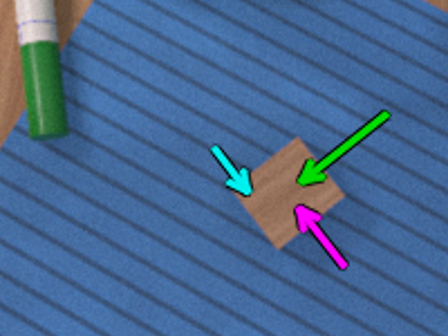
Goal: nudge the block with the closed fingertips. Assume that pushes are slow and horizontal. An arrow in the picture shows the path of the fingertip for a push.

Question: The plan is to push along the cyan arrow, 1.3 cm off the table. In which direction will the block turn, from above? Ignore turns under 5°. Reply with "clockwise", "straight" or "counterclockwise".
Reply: counterclockwise
